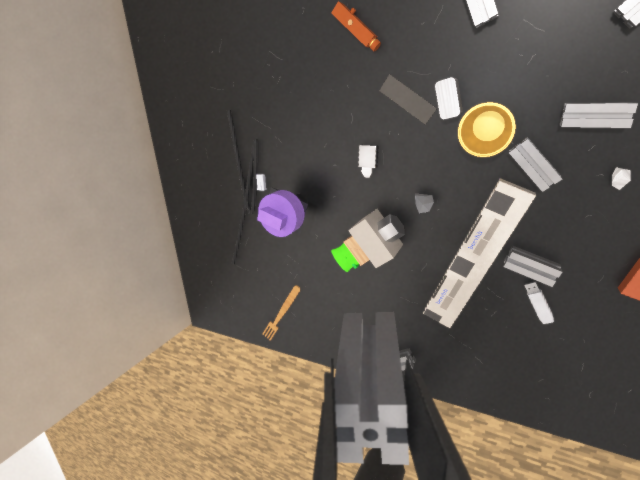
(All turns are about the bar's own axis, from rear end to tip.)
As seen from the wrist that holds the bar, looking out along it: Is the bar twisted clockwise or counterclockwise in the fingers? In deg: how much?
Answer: Counterclockwise, 7°

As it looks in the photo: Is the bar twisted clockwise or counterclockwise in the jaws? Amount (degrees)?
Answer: Counterclockwise, 7°

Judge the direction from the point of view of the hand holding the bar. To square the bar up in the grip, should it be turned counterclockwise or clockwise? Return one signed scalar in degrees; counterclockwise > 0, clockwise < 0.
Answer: -7

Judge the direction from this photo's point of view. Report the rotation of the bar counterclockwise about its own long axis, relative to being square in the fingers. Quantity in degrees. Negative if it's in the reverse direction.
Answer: 7
